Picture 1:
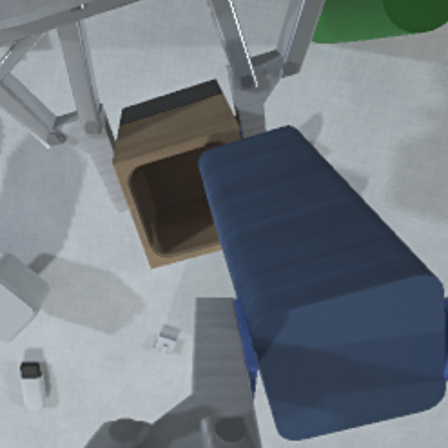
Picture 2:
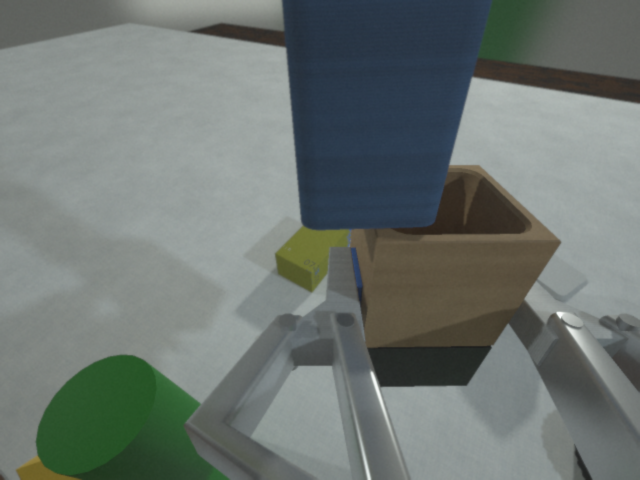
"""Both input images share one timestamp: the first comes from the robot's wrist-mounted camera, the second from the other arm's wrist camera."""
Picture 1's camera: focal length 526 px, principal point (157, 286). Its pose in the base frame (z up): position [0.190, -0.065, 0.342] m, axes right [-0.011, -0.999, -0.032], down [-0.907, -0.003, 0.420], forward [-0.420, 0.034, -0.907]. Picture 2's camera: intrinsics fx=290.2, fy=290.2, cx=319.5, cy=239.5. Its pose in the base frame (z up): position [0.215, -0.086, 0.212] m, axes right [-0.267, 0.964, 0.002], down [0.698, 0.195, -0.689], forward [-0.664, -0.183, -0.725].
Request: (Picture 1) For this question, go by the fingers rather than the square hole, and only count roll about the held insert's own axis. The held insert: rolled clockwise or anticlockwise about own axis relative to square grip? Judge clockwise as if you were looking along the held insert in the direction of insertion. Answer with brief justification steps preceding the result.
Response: Across its tip, its midline runs from (207, 199) to (306, 170)
Square in the fingers, that would run from (206, 186) to (306, 184)
So it's rolled about 17° anticlockwise
Answer: anticlockwise
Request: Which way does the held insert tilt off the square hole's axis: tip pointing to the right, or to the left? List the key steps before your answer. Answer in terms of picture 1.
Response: Tip at (256, 185)
50 mm back along its center line: (293, 253)
If it were straight, that would be at (287, 255)
The difference has a component of 6.2 px to the right
At about 3.82 px/mm, that's 6.2 / 3.82 = 1.6 mm
Its rear end leans asin(1.6 / 50) = 2° that way, so its tip points to the left
Answer: left
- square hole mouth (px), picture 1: (191, 203)
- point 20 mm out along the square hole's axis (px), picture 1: (195, 228)
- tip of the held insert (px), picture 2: (361, 193)
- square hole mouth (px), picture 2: (439, 195)
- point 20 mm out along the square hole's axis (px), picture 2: (459, 126)
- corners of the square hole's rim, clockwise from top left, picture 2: (369, 169), (473, 169), (537, 231), (391, 232)
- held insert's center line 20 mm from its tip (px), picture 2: (365, 124)
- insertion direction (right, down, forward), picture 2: [0.00, 0.79, 0.62]
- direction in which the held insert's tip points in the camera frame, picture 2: [0.03, 0.78, 0.62]
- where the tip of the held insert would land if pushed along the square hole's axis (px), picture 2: (361, 196)
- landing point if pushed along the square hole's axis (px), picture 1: (256, 184)
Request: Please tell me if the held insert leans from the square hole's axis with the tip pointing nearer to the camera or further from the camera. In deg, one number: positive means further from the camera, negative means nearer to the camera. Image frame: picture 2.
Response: 1
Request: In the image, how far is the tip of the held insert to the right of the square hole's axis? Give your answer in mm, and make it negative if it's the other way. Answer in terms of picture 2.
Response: -22.3
